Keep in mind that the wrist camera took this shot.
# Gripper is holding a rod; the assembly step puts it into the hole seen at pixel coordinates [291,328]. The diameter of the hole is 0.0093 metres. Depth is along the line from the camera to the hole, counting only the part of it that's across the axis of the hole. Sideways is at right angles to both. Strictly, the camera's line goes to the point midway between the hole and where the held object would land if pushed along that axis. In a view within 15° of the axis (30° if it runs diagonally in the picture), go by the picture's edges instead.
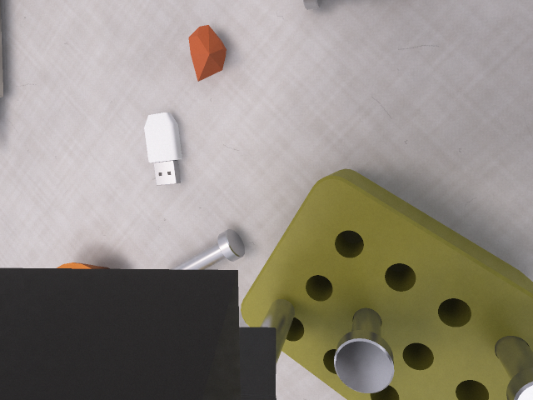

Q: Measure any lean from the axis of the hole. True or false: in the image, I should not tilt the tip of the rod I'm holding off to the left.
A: True

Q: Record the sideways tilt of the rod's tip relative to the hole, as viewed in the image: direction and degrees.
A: Left, 4°

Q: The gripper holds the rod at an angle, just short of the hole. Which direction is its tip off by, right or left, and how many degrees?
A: Left, 4 degrees

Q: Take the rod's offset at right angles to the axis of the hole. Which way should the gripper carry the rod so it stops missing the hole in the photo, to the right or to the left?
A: It should carry it to the right.

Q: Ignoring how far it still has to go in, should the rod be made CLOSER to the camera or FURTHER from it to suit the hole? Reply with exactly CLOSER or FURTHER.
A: FURTHER

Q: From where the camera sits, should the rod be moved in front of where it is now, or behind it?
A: behind

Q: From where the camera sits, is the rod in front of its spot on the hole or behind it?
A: in front
